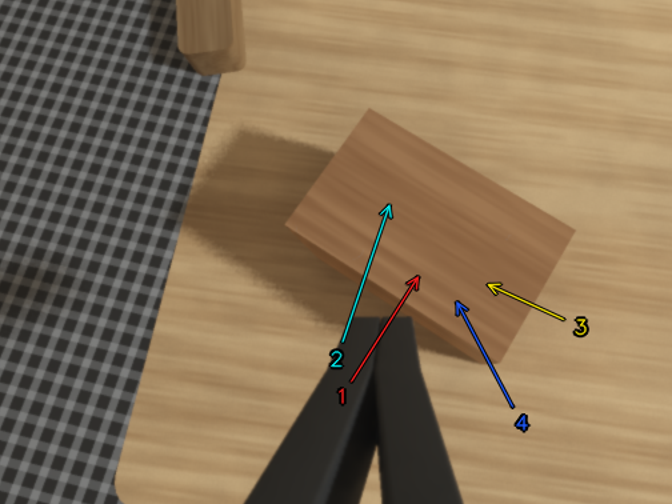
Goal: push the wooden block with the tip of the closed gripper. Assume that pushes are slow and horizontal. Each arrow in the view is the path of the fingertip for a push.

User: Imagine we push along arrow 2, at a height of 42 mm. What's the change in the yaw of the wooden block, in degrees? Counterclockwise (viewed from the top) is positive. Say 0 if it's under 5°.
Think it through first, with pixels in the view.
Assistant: The push goes from (342, 342) to (389, 205).
In the view, it goes mostly up.
The center of mass is at (430, 245).
The push's line passes left of the center of mass.
Pushing up, left of the center of mass, turns it clockwise.
Answer: -38
